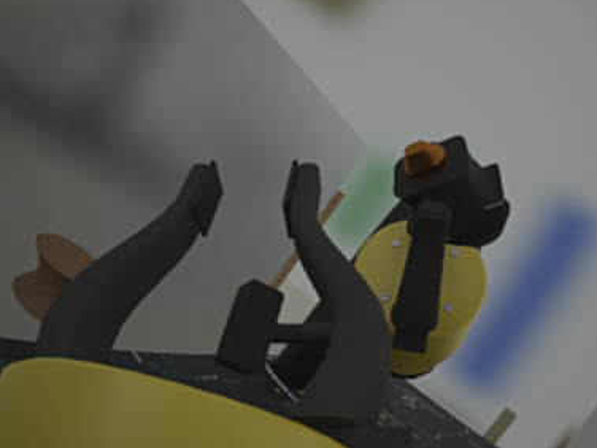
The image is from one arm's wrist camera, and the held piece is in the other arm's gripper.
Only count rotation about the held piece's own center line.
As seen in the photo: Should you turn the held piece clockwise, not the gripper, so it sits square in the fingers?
yes
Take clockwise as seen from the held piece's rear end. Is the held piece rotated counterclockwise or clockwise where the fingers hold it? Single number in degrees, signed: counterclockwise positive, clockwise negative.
-8.7
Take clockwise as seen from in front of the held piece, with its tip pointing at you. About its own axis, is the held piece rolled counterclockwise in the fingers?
yes
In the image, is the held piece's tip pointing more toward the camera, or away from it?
toward
